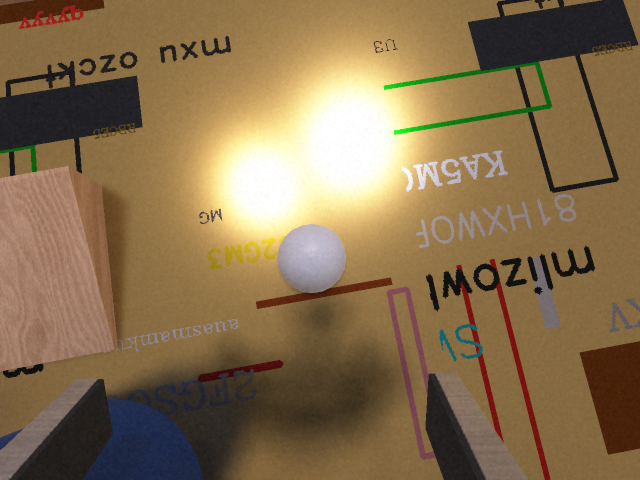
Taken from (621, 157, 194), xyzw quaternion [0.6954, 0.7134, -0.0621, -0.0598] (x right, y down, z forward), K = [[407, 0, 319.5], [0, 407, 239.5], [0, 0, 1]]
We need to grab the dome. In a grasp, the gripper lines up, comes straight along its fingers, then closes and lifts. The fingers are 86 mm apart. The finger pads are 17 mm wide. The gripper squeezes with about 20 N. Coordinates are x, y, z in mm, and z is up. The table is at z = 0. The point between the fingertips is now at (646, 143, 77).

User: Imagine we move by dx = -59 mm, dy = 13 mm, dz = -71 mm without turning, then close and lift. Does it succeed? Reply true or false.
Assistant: true

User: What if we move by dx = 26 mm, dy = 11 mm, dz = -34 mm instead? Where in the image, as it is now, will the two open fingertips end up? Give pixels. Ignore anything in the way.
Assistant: (182, 463) and (433, 459)

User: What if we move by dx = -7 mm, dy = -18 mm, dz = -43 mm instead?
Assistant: (121, 358) and (348, 354)

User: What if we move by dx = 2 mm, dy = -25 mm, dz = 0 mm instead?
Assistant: (15, 413) and (333, 407)
